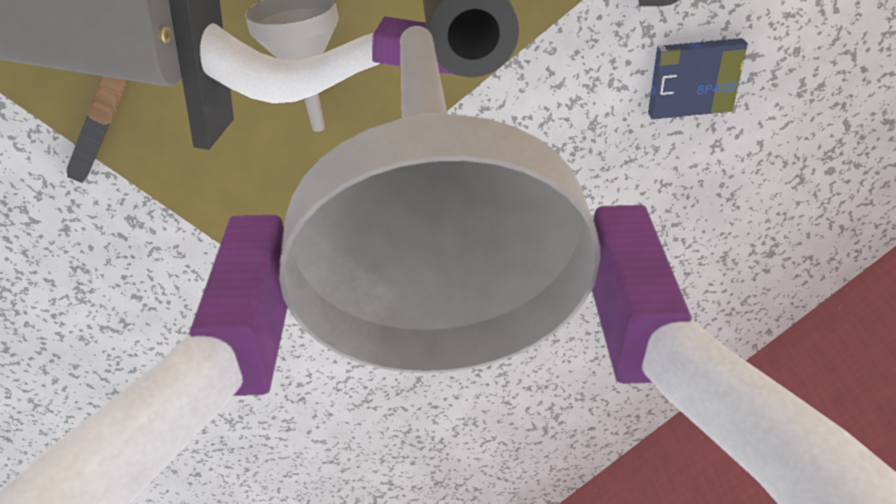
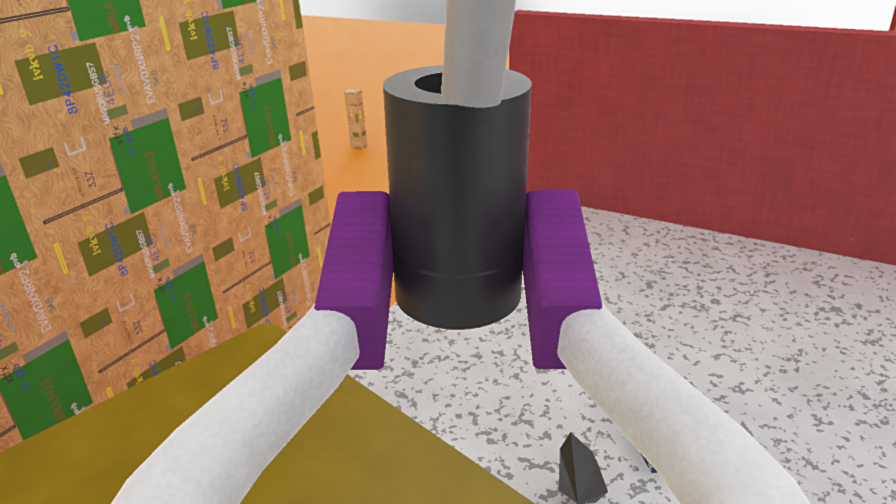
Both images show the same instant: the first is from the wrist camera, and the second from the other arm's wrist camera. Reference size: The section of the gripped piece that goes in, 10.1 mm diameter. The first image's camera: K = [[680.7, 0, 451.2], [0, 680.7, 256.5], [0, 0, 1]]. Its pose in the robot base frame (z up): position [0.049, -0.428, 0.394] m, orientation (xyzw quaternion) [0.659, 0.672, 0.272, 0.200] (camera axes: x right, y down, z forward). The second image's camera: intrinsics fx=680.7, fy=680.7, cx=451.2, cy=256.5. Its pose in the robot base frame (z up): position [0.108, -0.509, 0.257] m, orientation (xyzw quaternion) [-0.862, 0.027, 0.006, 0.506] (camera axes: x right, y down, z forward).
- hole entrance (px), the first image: (473, 34)
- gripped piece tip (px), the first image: (416, 41)
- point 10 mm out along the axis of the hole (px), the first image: (478, 51)
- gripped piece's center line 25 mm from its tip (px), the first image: (422, 98)
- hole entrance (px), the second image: (457, 82)
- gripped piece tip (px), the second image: (471, 98)
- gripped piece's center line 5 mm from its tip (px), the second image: (474, 60)
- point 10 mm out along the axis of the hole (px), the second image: (456, 14)
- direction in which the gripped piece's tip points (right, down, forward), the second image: [-0.09, 0.87, 0.48]
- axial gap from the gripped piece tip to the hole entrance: 1.7 mm
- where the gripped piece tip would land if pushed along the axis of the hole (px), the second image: (471, 110)
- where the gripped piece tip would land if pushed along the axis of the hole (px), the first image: (416, 38)

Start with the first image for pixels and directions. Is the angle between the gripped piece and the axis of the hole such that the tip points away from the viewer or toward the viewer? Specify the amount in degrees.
toward, 5.5°

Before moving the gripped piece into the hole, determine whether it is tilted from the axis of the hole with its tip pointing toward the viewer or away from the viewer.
toward

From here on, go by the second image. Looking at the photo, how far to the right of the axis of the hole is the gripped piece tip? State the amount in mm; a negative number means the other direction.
2.0
